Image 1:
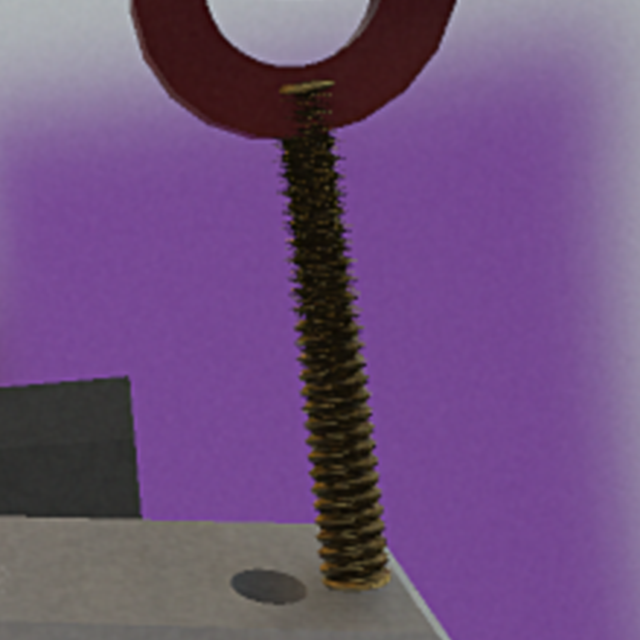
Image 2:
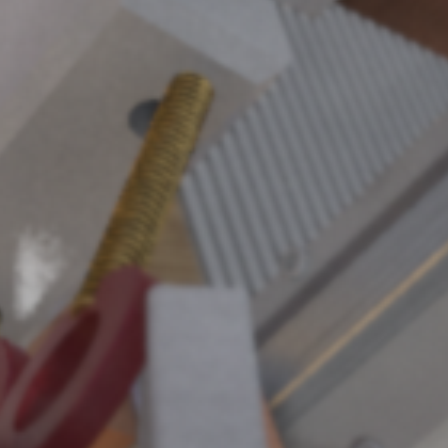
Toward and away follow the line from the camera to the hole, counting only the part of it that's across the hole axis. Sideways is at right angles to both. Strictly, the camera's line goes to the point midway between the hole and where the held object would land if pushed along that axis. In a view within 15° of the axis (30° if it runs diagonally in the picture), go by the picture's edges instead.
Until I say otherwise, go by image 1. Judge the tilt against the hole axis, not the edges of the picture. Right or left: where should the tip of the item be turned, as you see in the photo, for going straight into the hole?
left
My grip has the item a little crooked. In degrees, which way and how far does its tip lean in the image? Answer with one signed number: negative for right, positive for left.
-12.6°
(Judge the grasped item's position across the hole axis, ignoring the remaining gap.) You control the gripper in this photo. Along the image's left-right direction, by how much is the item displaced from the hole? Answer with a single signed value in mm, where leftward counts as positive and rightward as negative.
-4.8 mm
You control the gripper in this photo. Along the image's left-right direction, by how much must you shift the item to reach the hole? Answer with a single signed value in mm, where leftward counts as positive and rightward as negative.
+4.8 mm
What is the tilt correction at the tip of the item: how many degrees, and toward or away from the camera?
10.1° away from the camera
